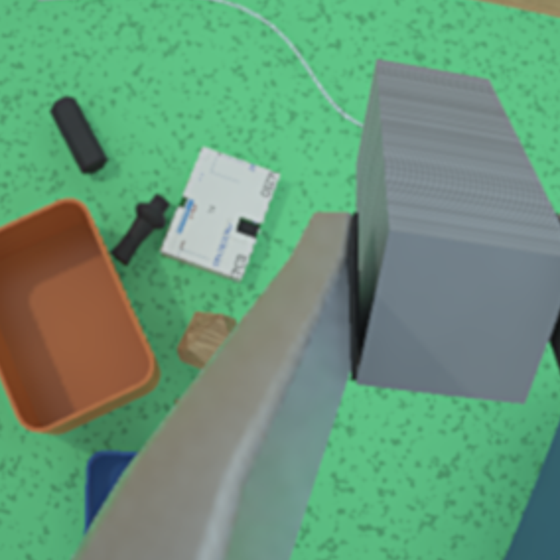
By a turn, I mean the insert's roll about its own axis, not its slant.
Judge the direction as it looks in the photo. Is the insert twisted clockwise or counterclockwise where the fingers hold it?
clockwise
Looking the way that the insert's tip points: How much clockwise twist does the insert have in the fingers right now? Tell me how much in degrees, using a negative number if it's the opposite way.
11
